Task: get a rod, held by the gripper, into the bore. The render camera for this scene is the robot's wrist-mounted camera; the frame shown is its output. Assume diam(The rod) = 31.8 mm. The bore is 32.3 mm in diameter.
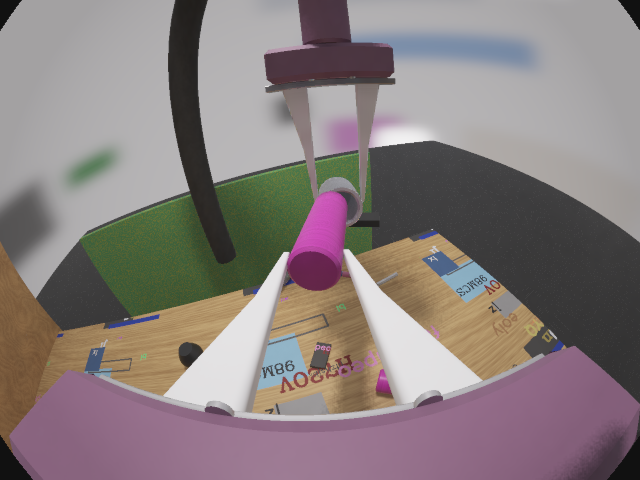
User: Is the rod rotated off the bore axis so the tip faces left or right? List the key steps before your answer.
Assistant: Tip at [330, 206]
50 mm back along its center line: [324, 229]
If it were straight, that would be at [336, 228]
The difference has a component of 11.2 px left
At about 1.31 px/mm, that's 11.2 / 1.31 = 8.5 mm
Its back end leans asin(8.5 / 50) = 10° that way, so its tip points right
=> Right

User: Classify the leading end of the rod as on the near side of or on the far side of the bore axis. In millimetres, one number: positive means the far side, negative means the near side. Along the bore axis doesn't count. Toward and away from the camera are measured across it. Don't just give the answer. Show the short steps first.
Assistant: Tip at [330, 206], bore at [341, 208]
Gap along the axis ≈ 2.6 mm
Pushed straight in, it lands at [330, 205]
Its miss has a component of 5.9 px to the near side
Scale that way ≈ 0.97 px/mm
Offset = 5.9 / 0.97 = 6.1 mm
=> -6.1

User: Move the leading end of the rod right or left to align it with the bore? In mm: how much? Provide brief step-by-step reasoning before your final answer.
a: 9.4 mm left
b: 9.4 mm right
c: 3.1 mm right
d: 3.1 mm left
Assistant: Tip at [330, 206], bore at [341, 208]
Gap along the axis ≈ 2.6 mm
Pushed straight in, it lands at [330, 205]
Its miss has a component of 9.7 px left
Scale that way ≈ 1.03 px/mm
Offset = 9.7 / 1.03 = 9.4 mm
=> b

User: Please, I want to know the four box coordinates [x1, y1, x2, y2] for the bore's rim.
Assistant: [325, 192, 357, 223]

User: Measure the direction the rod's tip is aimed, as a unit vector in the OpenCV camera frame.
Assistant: [0.14, -0.45, 0.88]

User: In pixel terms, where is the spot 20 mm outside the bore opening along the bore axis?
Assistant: [344, 215]

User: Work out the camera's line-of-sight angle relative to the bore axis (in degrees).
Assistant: 21
